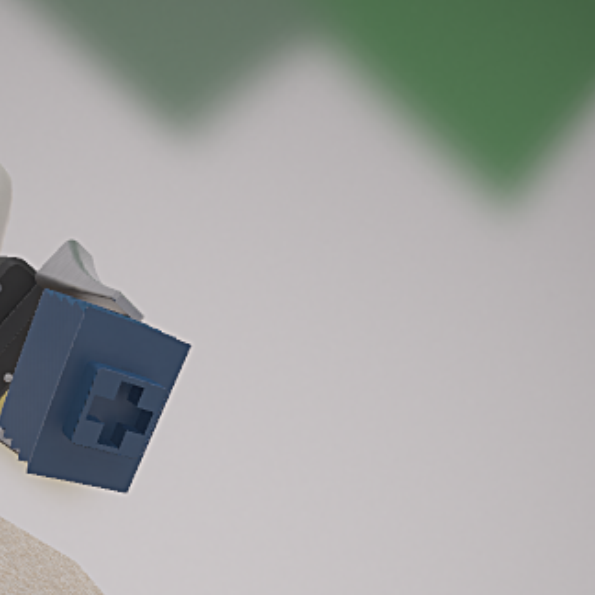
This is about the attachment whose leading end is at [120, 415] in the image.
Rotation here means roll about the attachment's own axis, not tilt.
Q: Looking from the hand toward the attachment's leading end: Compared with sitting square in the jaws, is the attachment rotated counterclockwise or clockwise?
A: Clockwise

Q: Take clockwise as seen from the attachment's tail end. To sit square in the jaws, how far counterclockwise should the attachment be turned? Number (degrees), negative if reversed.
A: 23

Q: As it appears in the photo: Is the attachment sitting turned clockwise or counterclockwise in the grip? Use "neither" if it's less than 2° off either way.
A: Counterclockwise

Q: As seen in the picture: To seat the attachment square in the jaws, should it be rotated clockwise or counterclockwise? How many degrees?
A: Clockwise, 23°
